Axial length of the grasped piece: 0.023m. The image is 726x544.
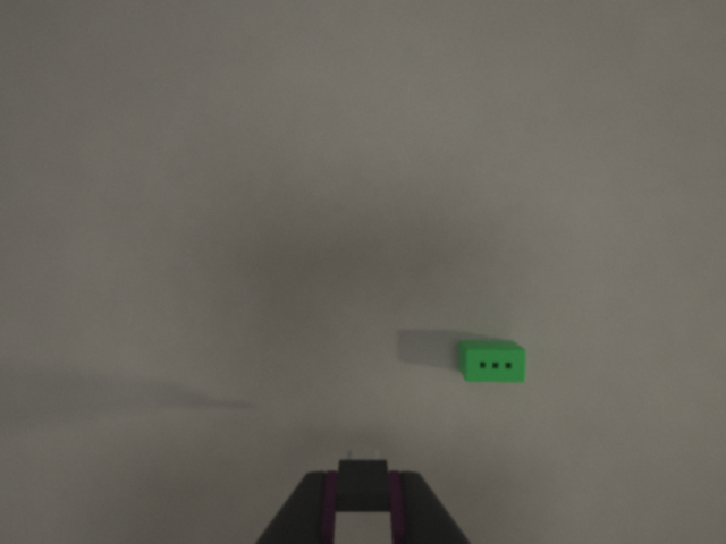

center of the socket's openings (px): (495, 365)
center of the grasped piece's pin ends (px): (362, 452)
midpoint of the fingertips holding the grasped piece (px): (362, 478)
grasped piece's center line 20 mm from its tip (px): (362, 495)
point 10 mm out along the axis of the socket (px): (505, 375)
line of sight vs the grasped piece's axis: 26°
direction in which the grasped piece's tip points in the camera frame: [0.00, -0.09, 1.00]
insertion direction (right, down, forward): [0.04, -0.06, 1.00]
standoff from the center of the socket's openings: 10 mm
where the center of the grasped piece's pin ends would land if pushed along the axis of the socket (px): (364, 437)
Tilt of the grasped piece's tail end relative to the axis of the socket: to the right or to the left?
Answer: right
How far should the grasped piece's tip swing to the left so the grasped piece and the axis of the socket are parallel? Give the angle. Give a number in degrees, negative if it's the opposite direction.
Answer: -2
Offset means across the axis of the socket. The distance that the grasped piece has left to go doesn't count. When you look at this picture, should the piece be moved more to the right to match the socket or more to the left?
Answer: right
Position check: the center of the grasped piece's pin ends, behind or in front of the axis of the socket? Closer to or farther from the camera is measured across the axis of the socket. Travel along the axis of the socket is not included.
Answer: behind
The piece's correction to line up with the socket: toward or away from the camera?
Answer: Toward
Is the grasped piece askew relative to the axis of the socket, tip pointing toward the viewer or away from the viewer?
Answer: toward
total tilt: 3°
